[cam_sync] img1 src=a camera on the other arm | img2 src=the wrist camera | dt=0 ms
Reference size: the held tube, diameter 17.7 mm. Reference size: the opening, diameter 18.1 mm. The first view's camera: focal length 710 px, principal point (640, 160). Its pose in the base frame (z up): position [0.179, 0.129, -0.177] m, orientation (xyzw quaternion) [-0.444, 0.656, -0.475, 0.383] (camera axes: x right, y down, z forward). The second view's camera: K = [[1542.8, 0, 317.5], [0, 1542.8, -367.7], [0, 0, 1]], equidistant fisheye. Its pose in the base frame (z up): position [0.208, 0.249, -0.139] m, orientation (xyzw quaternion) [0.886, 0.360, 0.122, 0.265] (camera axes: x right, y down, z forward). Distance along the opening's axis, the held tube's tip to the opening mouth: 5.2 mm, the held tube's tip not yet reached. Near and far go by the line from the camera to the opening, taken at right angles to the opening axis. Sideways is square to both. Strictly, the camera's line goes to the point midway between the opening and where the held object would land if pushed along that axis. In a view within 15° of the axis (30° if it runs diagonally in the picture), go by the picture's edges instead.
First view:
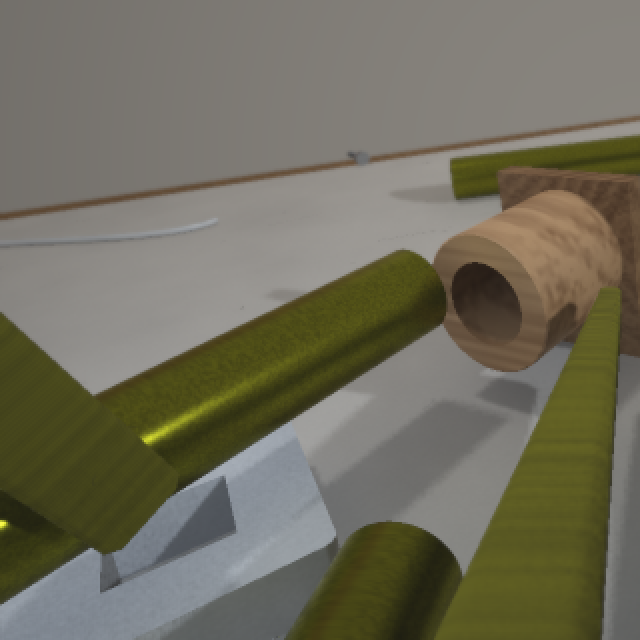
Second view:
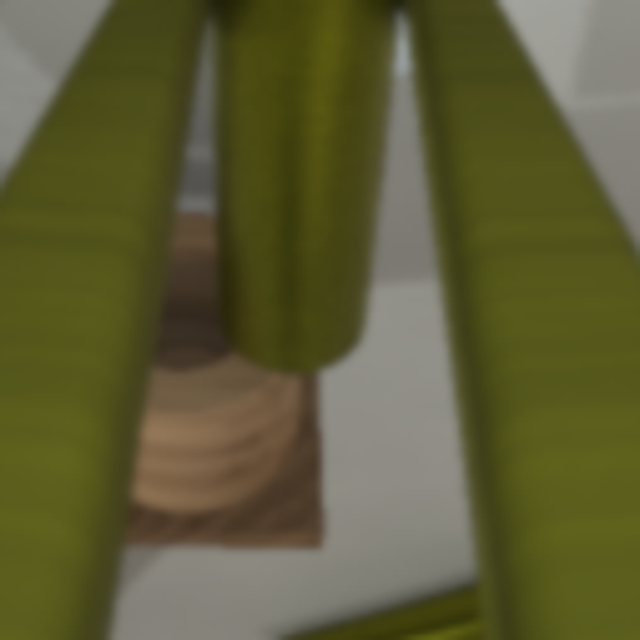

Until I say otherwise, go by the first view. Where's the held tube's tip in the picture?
(414, 290)
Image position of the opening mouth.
(485, 304)
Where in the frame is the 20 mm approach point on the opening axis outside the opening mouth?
(410, 353)
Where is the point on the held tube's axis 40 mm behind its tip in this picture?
(220, 397)
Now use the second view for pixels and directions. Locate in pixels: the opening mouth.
(178, 308)
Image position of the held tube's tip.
(293, 310)
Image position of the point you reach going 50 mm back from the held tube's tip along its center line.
(304, 37)
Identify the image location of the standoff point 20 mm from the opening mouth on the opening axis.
(172, 218)
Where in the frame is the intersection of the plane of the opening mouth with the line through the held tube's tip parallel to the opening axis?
(292, 332)
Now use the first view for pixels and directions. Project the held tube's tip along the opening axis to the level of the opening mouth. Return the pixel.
(432, 280)
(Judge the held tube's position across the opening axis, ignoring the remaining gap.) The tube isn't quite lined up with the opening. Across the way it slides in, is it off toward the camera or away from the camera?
away
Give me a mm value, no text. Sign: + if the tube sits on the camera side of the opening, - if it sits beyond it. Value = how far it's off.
-10.1
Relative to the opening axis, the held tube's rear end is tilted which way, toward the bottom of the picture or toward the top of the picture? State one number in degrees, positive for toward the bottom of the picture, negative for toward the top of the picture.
0
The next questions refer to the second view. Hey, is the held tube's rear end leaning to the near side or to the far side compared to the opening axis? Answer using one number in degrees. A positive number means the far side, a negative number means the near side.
0
